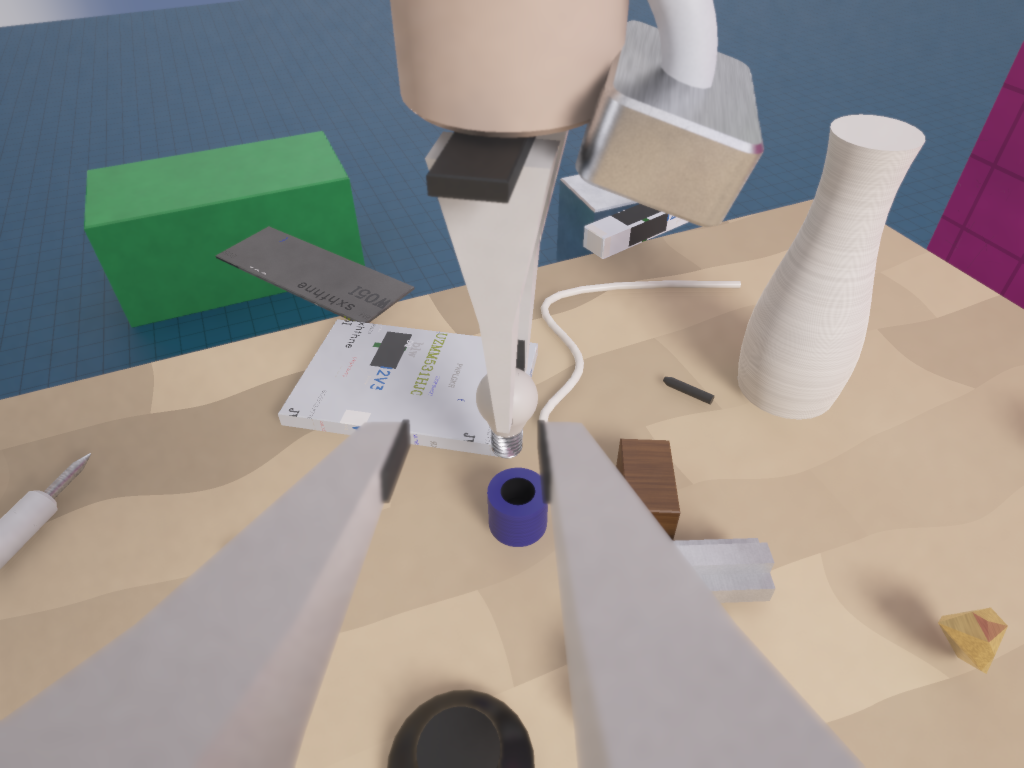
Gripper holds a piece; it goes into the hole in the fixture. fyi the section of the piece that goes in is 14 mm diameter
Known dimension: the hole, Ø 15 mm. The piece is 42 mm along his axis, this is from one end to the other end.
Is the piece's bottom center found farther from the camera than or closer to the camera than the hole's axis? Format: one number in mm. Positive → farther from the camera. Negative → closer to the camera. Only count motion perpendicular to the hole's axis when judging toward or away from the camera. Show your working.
Bottom at (506, 447), hole at (517, 491)
Gap along the axis ≈ 11.4 mm
Pushed straight in, it lands at (507, 464)
Its miss has a component of 26.8 px farther from the camera
Scale that way ≈ 1.78 px/mm
Offset = 26.8 / 1.78 = 15.1 mm
Answer: +15.1
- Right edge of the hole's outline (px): (535, 490)
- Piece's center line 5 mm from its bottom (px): (506, 439)
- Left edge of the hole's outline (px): (500, 491)
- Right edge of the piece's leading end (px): (522, 447)
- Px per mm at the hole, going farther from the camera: 1.9
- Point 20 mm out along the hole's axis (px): (517, 460)
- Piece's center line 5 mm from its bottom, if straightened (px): (506, 439)
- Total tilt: 1°
